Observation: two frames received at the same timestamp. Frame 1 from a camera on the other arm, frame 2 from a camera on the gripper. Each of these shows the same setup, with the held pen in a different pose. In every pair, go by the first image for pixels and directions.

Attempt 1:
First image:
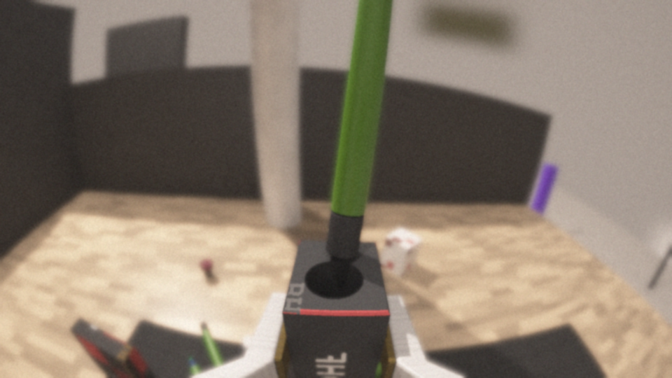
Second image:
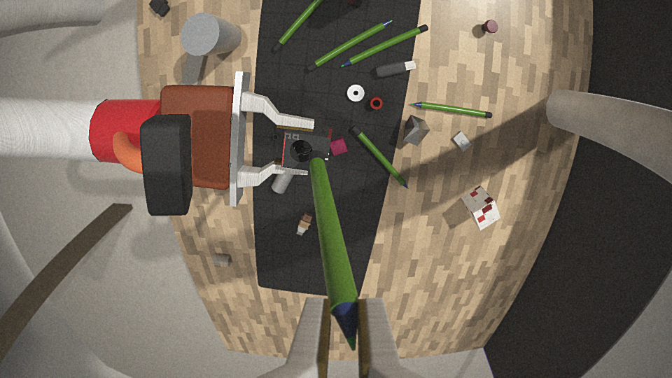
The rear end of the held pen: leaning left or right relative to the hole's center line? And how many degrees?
6 deg right

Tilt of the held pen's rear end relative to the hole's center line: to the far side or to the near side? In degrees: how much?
10 deg to the far side

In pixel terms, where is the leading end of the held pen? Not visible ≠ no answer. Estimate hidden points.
(341, 253)

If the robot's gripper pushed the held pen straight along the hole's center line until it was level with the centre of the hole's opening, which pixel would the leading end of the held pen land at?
(341, 255)

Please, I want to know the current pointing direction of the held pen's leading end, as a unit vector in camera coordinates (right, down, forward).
[-0.13, 0.97, 0.22]

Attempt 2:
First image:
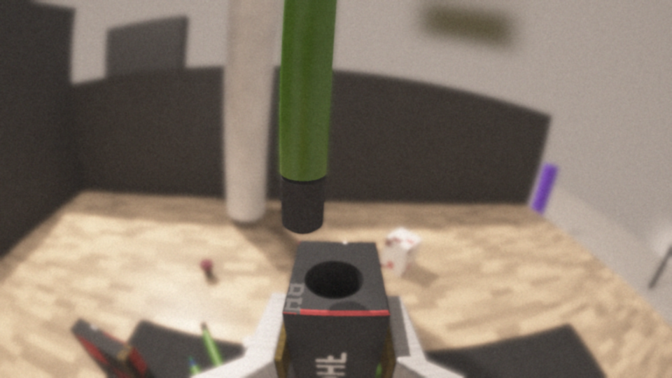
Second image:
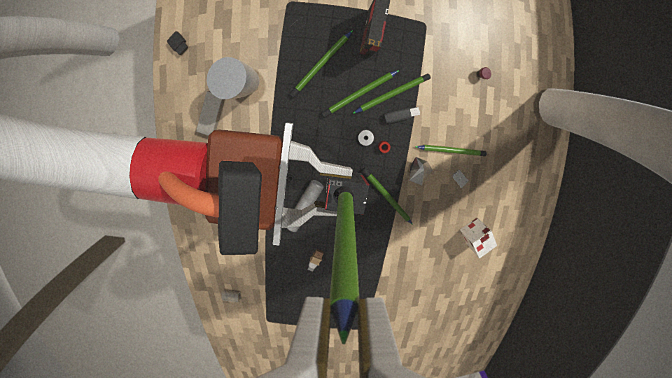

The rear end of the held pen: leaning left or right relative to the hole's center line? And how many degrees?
3 deg right

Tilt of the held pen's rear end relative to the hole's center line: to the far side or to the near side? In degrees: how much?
4 deg to the near side

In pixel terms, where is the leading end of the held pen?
(302, 224)

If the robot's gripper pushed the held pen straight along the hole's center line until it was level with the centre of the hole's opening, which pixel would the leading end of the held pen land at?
(305, 279)

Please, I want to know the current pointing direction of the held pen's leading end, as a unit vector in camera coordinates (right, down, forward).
[-0.07, 0.89, 0.45]

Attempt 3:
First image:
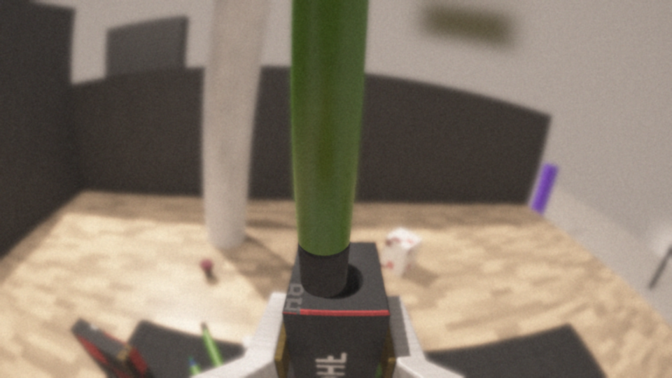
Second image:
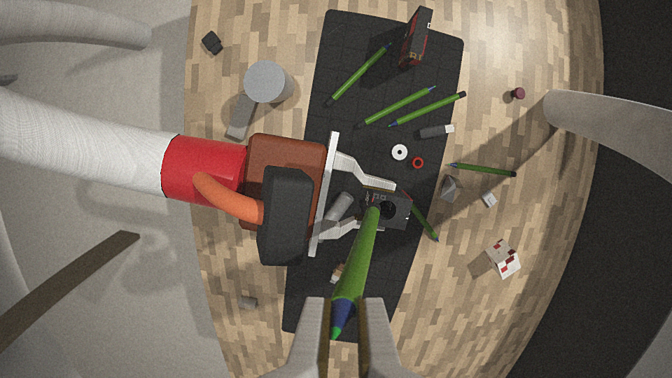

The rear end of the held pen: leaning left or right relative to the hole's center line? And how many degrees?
1 deg right

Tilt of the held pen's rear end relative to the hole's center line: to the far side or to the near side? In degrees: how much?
10 deg to the near side

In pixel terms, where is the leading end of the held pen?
(323, 281)

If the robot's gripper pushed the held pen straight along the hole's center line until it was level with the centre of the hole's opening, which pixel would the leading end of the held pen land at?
(323, 308)

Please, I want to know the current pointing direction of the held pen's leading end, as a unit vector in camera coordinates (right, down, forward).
[-0.04, 0.84, 0.54]
